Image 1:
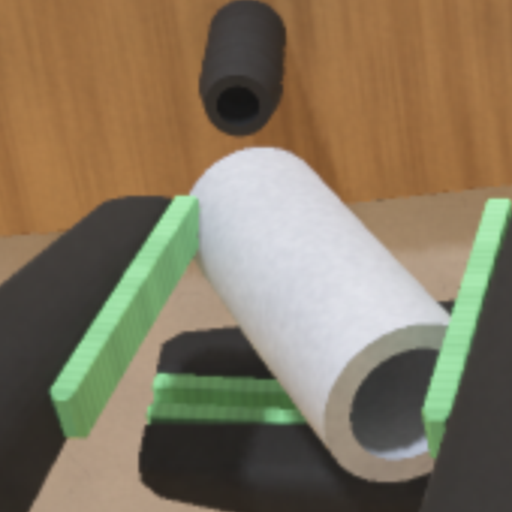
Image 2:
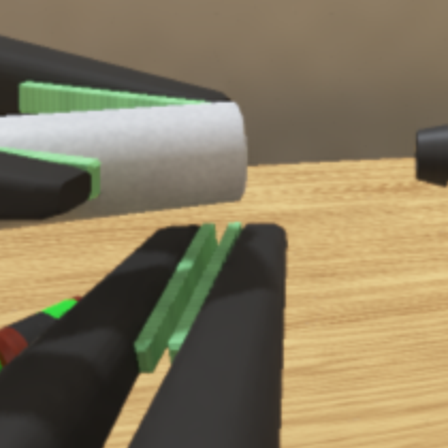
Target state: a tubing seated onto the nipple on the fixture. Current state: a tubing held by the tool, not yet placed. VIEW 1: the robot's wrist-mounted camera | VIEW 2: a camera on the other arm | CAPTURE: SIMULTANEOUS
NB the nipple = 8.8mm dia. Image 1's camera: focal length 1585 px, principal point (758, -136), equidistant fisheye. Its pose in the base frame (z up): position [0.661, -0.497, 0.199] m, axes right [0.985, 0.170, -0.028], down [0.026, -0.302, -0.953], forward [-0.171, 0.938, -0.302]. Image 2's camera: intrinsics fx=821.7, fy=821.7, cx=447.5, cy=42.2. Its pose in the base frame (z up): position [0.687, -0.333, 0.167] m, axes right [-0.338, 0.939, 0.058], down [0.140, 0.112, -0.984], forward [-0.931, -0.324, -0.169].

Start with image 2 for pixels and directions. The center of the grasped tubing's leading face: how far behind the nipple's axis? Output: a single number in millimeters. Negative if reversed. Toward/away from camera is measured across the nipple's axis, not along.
-2.7
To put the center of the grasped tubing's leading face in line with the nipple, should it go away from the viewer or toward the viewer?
away
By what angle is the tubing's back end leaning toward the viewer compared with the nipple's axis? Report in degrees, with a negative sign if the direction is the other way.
21.3
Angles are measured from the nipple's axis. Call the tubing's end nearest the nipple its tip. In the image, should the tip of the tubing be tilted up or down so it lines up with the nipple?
down
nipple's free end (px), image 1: (238, 106)
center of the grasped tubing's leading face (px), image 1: (253, 215)
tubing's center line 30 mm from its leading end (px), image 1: (398, 391)
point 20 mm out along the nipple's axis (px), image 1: (226, 202)
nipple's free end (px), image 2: (416, 154)
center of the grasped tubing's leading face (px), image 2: (236, 151)
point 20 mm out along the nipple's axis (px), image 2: (268, 149)
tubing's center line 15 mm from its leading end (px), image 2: (114, 162)
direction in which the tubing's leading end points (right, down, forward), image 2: [0.89, -0.03, 0.45]
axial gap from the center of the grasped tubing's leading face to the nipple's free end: 23.8 mm
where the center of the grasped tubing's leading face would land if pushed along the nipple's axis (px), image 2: (416, 157)
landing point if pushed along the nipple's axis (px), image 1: (263, 99)
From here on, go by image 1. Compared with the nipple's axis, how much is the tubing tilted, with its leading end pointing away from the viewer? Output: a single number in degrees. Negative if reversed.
5.3
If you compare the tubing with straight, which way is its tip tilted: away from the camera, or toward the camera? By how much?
Away from the camera, 5.3 degrees
